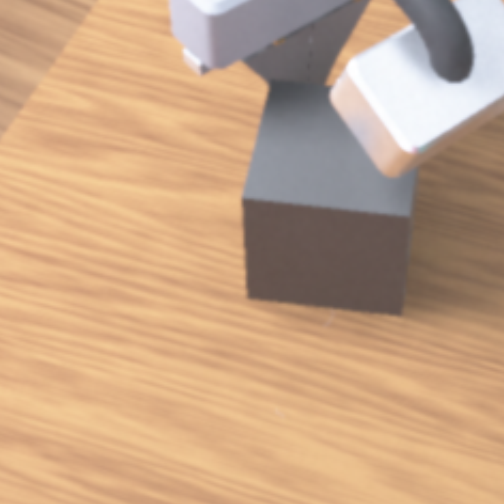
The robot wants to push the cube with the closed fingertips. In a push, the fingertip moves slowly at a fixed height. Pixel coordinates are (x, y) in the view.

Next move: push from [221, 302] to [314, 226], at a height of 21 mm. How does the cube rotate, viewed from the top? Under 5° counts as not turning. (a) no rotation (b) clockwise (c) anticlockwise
b
